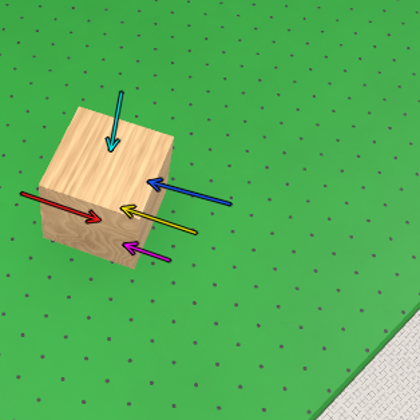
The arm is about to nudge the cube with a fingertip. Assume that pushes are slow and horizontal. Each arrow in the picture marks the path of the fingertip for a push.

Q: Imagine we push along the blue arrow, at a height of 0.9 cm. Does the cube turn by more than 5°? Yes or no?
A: Yes
